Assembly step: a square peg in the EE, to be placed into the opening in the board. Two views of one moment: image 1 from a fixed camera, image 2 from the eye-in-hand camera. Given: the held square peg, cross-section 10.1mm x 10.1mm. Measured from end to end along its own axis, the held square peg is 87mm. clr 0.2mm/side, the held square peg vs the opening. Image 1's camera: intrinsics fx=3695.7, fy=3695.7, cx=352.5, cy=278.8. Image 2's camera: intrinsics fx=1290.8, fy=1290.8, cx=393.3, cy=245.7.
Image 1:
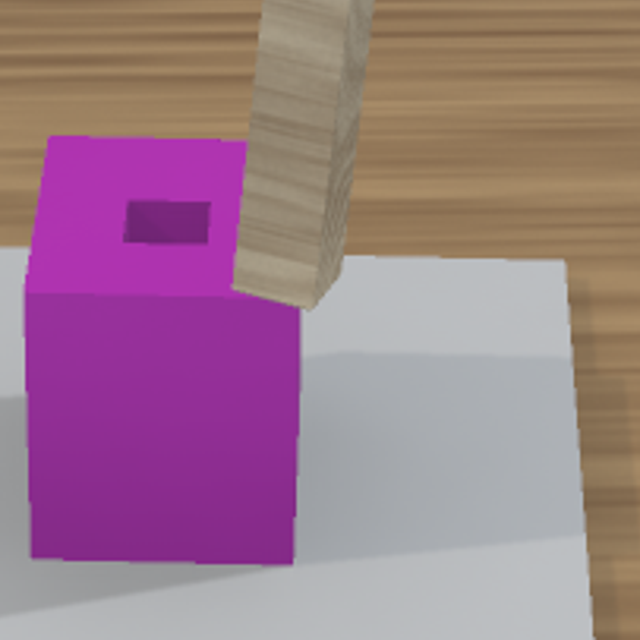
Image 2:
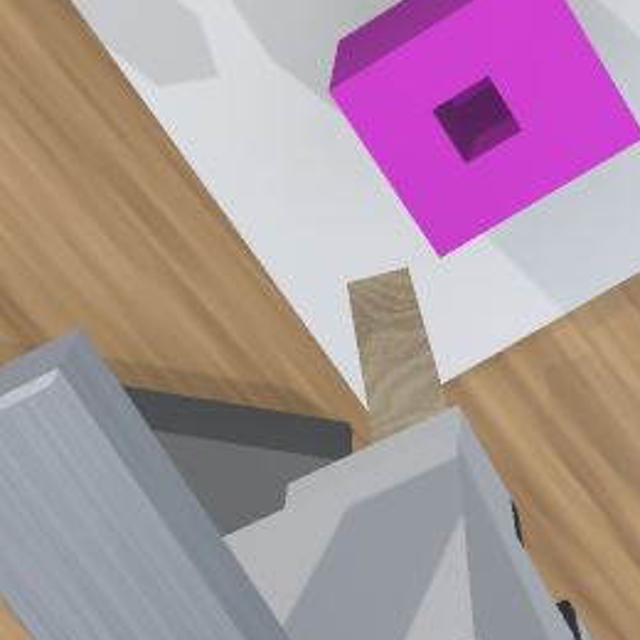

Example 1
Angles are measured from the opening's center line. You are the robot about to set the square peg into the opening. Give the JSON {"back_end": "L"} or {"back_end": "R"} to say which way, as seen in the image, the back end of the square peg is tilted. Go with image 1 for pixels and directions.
{"back_end": "R"}
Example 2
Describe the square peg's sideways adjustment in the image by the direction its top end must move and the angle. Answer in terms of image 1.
Left, 5°
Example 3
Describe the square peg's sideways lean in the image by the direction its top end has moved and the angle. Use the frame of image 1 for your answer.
Right, 5°
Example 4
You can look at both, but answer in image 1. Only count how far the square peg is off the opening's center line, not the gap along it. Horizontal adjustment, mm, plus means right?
-15 mm
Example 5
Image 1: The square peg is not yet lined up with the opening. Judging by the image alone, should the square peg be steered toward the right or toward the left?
Toward the left
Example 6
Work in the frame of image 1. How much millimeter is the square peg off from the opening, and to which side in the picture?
15 mm to the right
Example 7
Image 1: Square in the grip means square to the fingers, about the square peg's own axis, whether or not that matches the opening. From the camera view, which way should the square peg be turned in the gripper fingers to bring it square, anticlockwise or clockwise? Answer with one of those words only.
anticlockwise
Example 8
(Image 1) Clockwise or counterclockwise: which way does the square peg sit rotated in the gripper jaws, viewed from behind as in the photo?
Clockwise
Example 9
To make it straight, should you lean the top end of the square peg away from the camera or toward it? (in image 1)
toward
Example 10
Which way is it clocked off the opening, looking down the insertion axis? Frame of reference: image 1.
Clockwise
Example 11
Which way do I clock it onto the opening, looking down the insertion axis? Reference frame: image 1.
Counterclockwise
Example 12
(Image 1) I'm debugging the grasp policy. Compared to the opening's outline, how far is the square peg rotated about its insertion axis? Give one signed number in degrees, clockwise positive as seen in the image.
19°
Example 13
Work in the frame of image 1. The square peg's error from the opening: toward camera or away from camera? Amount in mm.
Toward camera, 28 mm.
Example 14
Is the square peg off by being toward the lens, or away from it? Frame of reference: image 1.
Toward the lens, 28 mm.
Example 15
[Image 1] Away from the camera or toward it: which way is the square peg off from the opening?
toward
